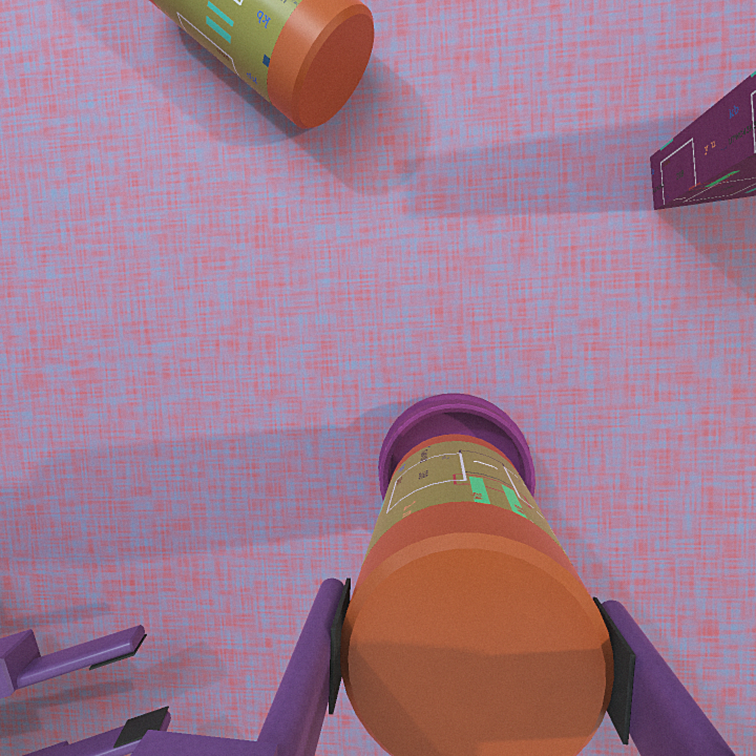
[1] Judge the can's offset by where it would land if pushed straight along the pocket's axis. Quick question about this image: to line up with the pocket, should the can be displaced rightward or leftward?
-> It should be displaced rightward.

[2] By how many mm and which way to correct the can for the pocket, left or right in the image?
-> 1.6 mm right

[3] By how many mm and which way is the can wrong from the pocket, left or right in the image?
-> 1.6 mm left

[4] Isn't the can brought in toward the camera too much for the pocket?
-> Yes
